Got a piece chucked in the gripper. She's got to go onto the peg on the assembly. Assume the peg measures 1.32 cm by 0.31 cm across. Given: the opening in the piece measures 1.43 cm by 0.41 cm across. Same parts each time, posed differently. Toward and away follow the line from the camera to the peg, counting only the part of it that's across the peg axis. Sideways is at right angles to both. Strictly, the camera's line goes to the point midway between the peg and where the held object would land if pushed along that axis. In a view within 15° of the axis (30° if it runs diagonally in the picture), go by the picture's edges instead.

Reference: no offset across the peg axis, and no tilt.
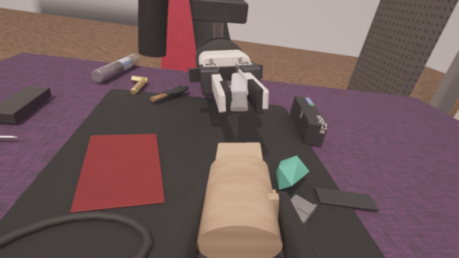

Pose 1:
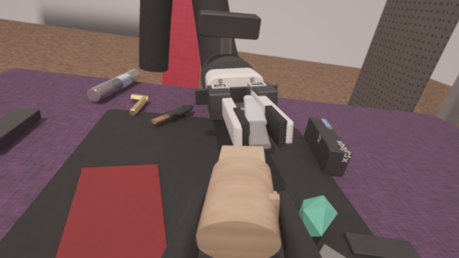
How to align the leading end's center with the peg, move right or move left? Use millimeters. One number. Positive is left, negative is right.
-10.3

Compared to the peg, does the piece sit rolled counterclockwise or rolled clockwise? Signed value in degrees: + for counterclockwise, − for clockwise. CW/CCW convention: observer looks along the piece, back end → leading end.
-1
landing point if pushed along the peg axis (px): [242, 136]

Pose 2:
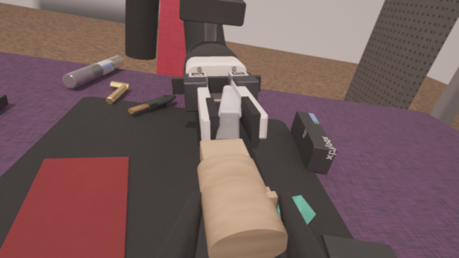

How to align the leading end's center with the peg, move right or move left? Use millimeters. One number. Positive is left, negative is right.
-2.8

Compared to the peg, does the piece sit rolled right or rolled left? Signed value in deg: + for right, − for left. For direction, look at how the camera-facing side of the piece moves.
2
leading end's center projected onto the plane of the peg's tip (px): [222, 139]

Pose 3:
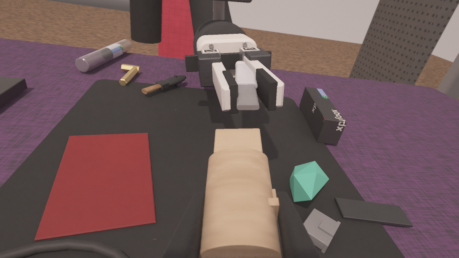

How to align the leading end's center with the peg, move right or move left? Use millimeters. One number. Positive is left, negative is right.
-6.2

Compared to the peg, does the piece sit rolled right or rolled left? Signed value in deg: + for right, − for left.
0
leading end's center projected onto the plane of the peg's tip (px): [237, 114]

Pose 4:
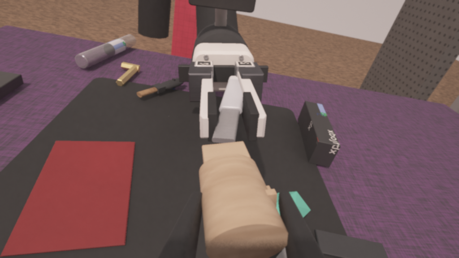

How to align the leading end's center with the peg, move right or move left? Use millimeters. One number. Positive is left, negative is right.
1.4

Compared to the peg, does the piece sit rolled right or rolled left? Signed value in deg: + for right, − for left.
-3
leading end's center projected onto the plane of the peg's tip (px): [226, 139]

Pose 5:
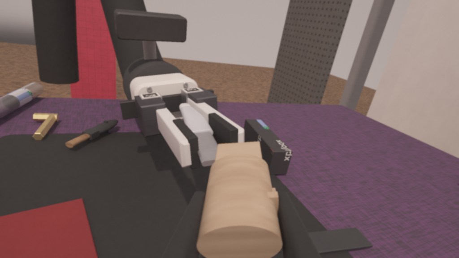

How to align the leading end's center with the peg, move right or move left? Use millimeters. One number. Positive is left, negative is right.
13.9

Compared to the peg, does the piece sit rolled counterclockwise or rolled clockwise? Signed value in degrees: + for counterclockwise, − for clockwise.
4
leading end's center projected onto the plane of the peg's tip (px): [236, 148]

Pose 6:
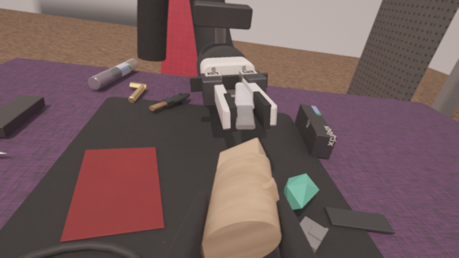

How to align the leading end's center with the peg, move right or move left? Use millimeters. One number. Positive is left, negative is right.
-2.3

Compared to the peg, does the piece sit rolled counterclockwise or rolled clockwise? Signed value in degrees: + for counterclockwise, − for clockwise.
25
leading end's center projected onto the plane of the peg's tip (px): [241, 120]

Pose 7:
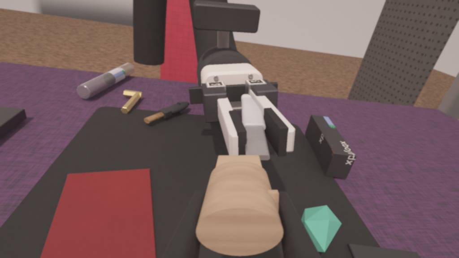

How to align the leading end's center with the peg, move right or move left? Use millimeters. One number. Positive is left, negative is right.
-10.5

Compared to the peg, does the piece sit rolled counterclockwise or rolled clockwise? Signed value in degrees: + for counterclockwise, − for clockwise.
0
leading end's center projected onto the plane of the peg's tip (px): [238, 158]
